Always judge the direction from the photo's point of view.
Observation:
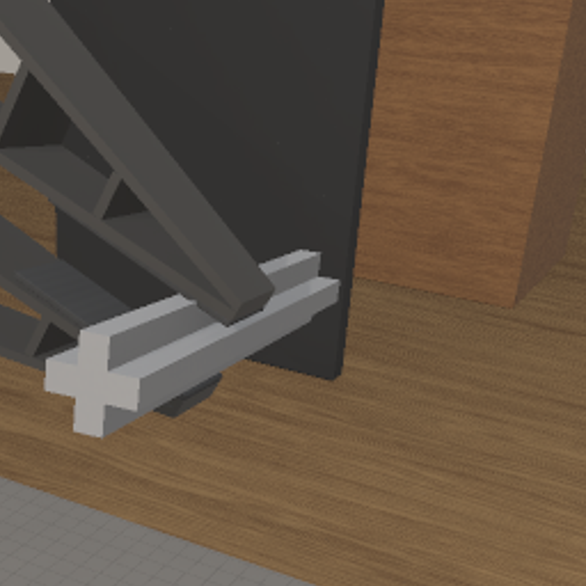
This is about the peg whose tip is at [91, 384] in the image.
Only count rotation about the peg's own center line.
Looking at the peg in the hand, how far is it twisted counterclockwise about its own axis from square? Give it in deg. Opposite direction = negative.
+24
